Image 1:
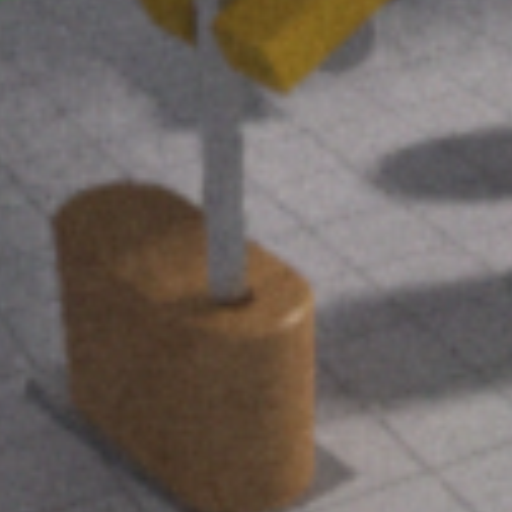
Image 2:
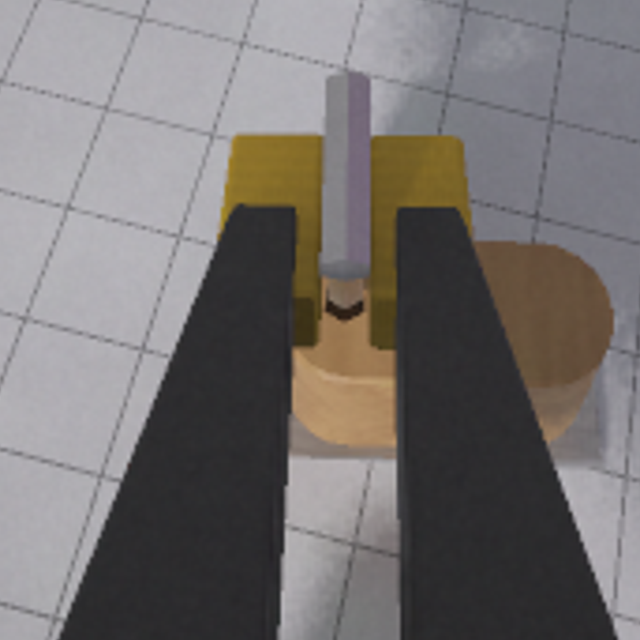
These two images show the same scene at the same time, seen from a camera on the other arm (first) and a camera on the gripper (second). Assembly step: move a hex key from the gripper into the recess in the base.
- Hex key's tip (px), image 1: [227, 291]
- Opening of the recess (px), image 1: [233, 296]
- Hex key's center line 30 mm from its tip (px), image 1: [218, 61]
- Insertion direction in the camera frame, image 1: [0.00, 0.84, 0.54]
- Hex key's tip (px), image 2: [345, 290]
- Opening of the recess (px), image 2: [344, 300]
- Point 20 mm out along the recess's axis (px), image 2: [345, 236]
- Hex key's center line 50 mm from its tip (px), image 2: [348, 96]
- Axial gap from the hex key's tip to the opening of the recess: 1 mm
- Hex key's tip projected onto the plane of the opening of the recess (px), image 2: [345, 293]
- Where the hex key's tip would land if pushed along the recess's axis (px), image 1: [227, 299]

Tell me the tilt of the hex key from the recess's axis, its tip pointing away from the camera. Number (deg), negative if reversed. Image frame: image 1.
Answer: 0.0
